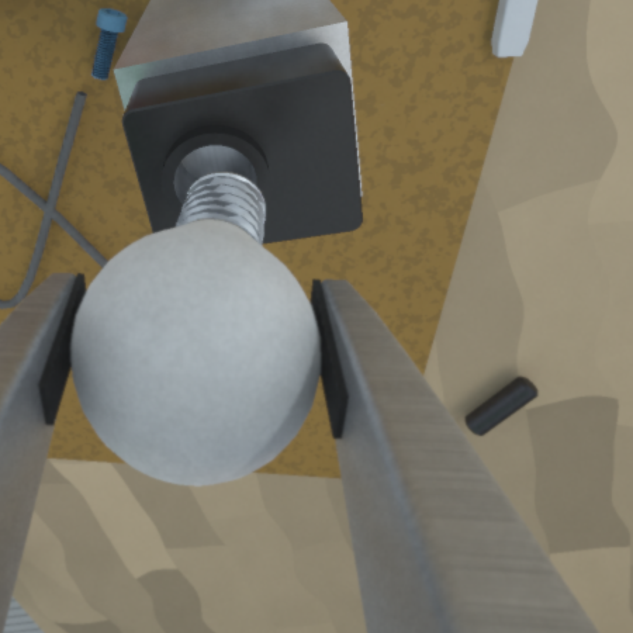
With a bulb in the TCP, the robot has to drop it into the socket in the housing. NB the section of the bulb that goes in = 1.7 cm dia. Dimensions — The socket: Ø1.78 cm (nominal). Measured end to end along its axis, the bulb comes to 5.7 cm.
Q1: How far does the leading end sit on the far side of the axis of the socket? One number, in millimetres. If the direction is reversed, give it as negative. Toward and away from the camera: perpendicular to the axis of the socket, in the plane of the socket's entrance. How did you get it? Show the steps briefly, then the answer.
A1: Leading end at x=225, y=204, socket at x=215, y=183
Gap along the axis ≈ 6.3 mm
Pushed straight in, it lands at x=225, y=189
Its miss has a component of 6.2 px further from the camera
Scale that way ≈ 4.11 px/mm
Offset = 6.2 / 4.11 = 1.5 mm
So: +1.5
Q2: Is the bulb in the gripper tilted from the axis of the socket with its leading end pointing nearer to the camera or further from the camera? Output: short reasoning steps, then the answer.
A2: If it were straight, the bulb would be seen about 30° from end-on
It's seen about 36° from end-on
Its tail end leans 36 - 30 = 6° further from the camera, so its leading end points nearer to the camera
So: Nearer
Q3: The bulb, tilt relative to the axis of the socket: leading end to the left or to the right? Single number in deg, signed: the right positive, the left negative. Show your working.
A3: Leading end at x=225, y=204
50 mm back along its center line: x=181, y=411
If it were straight, that would be at x=228, y=392
The difference has a component of 47.4 px to the left
At about 7.44 px/mm, that's 47.4 / 7.44 = 6.4 mm
Its tail end leans asin(6.4 / 50) = 7° that way, so its leading end points to the right
So: +7
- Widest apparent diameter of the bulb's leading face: 75 px
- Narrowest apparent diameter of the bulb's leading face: 60 px
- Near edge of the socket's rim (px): x=215, y=145
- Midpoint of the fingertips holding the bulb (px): x=196, y=294
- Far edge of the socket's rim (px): x=215, y=218
